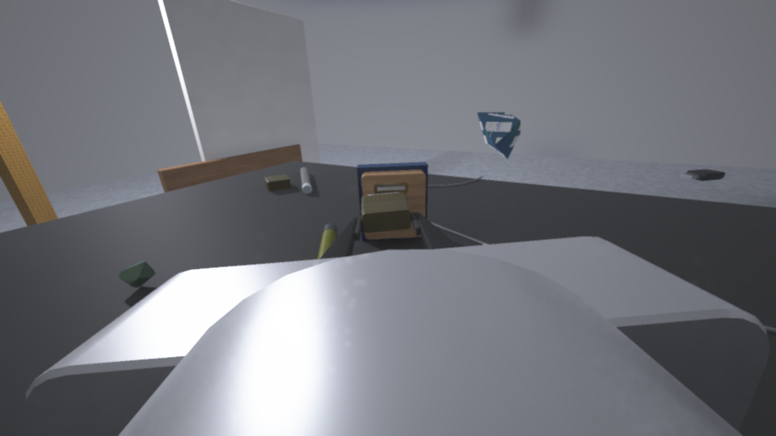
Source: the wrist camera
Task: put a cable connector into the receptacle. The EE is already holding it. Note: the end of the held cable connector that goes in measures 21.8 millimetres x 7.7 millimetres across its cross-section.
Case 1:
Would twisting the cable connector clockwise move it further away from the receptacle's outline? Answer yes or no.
No
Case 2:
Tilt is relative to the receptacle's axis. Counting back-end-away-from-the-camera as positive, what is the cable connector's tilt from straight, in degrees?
3 degrees
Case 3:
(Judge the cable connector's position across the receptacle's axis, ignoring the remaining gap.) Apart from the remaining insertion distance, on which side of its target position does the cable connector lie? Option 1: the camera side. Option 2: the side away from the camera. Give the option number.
2
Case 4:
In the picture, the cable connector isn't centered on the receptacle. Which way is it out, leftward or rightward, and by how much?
Leftward, 5.6 mm
